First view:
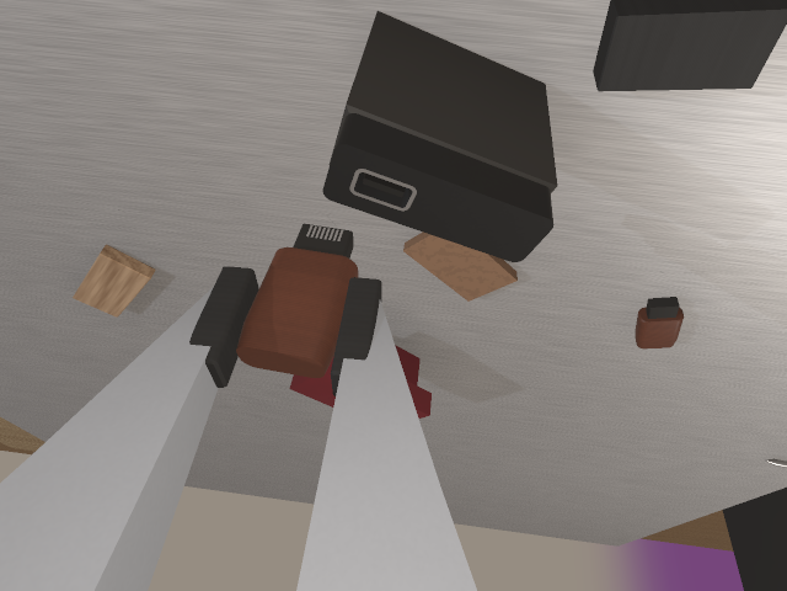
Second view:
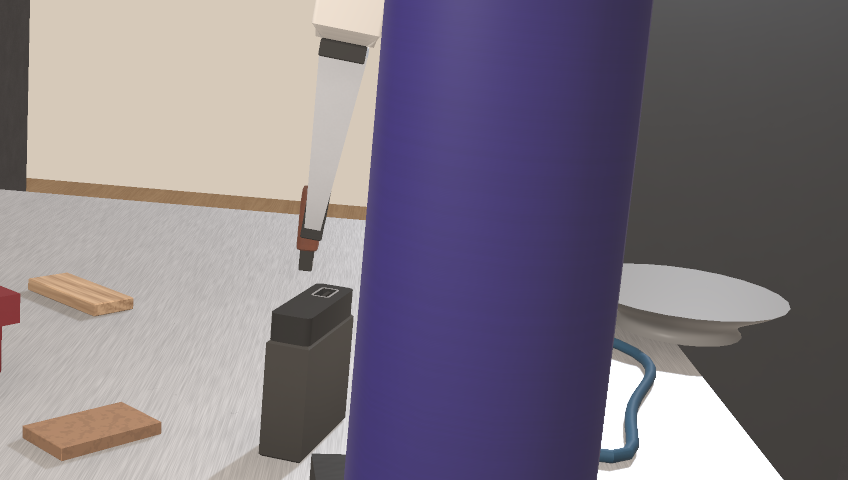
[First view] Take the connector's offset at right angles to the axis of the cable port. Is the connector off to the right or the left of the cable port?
It's off to the left.
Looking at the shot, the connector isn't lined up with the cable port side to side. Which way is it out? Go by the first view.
Left
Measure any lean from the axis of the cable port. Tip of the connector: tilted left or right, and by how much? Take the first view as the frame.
Right by 3°
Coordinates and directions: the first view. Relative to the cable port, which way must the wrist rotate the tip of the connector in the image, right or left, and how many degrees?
Left, 3 degrees
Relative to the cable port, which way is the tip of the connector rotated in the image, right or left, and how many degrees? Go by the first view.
Right, 3 degrees
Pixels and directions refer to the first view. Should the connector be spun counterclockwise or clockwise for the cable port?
Clockwise
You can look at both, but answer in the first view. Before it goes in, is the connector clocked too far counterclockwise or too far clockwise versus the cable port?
counterclockwise
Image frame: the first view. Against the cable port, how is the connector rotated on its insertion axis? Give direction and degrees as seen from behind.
Anticlockwise 17°
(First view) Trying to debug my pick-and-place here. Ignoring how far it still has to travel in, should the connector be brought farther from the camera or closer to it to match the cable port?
Closer
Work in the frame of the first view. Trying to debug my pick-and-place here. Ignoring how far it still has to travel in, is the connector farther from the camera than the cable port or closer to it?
Farther
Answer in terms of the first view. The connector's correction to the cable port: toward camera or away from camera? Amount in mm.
Toward camera, 12 mm.
